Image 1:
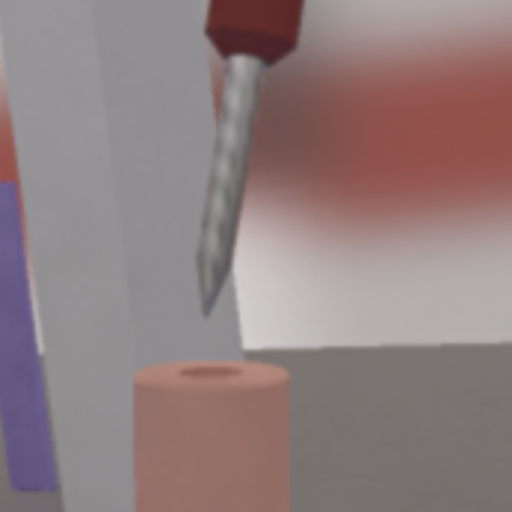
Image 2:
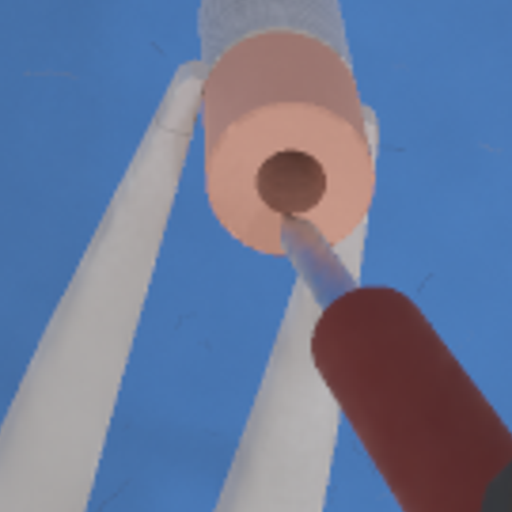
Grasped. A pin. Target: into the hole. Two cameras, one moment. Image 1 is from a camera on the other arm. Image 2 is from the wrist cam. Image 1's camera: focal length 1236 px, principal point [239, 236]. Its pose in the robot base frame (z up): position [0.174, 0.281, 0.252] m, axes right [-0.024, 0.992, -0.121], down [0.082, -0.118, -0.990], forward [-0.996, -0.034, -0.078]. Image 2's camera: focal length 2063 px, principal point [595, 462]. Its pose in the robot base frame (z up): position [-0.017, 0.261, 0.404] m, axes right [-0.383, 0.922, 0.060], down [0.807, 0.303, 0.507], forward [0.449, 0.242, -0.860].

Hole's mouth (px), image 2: [291, 182]
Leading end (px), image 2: [285, 216]
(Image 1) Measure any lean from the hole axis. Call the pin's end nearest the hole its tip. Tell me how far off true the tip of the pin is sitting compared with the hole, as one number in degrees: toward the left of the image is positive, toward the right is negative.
10°
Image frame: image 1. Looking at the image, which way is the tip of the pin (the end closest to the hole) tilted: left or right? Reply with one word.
left
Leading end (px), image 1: [205, 317]
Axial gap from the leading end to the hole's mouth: 5.4 mm
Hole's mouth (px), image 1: [211, 372]
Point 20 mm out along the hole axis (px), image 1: [210, 163]
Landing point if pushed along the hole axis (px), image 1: [205, 373]
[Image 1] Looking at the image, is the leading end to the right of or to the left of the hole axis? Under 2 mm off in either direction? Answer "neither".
neither
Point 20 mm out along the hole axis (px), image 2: [303, 281]
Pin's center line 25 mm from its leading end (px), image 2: [362, 330]
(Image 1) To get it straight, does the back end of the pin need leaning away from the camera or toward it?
Toward the camera
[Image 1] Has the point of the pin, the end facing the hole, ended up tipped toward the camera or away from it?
Toward the camera
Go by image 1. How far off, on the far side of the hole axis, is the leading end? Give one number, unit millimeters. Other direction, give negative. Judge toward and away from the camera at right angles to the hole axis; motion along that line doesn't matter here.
-1.0
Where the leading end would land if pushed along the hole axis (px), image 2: [282, 191]
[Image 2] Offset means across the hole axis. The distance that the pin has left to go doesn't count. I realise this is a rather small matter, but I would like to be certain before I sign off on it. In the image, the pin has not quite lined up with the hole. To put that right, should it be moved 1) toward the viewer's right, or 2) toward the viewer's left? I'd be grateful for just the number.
1
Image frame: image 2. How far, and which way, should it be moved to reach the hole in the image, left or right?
0.9 mm right
